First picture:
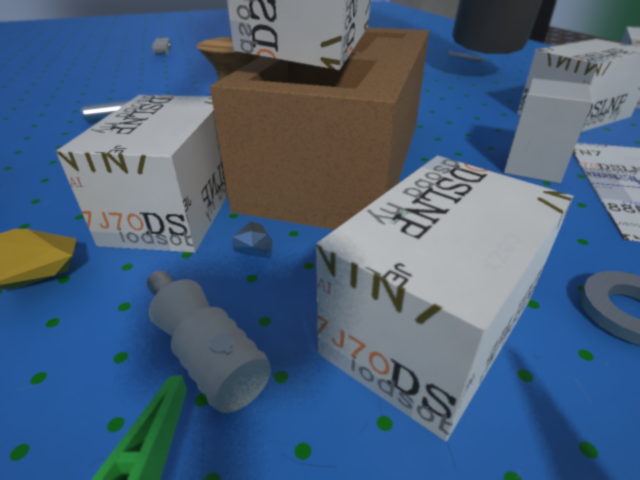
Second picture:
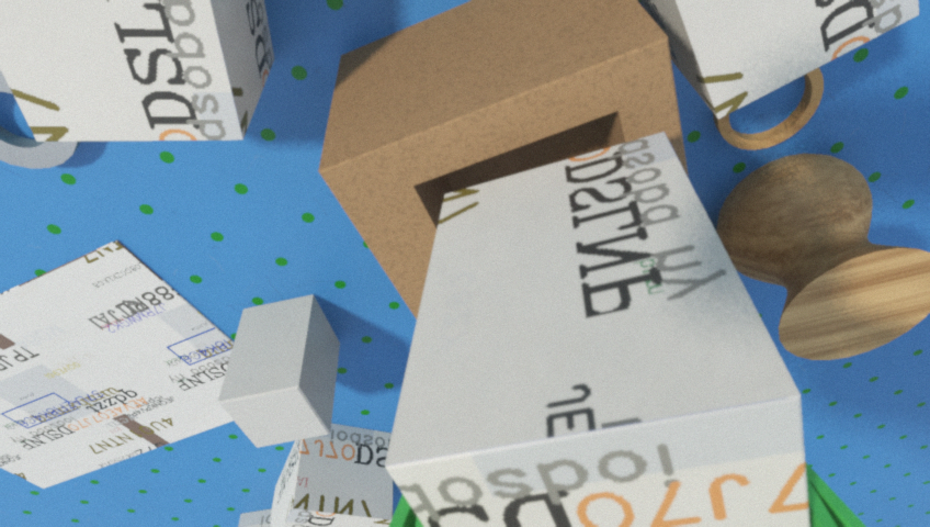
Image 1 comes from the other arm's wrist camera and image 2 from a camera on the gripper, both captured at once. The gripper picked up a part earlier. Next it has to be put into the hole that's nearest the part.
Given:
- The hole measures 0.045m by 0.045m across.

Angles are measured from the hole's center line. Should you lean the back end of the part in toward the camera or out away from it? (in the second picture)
away

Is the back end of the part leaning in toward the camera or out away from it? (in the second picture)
toward

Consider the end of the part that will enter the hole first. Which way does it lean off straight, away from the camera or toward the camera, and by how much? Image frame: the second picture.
Away from the camera, 9.8°

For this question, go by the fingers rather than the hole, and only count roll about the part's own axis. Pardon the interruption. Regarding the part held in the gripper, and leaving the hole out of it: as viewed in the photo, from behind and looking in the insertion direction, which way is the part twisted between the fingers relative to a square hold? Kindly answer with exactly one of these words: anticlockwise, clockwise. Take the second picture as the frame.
anticlockwise

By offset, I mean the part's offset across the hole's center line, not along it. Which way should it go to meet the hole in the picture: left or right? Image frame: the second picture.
Left

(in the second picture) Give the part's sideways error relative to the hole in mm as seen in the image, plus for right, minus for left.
+5.6 mm

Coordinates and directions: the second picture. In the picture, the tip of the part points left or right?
right

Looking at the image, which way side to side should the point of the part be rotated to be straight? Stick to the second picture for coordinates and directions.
Left
